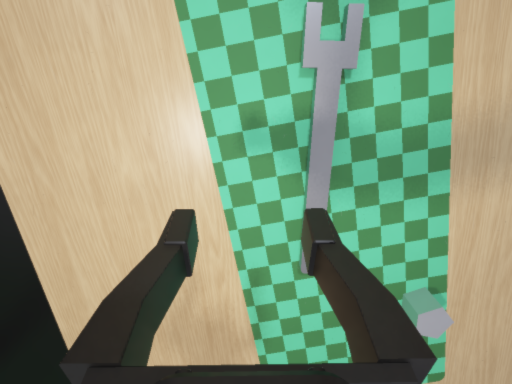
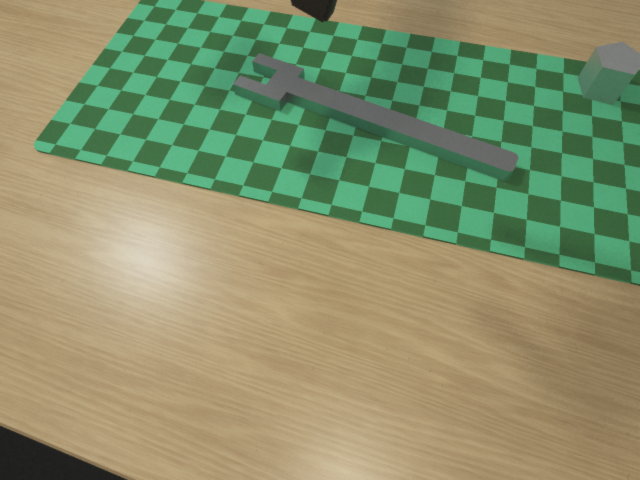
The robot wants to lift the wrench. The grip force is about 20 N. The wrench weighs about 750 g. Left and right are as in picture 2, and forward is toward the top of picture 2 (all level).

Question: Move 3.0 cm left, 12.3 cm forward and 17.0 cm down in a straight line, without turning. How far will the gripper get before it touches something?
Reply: About 20.6 cm
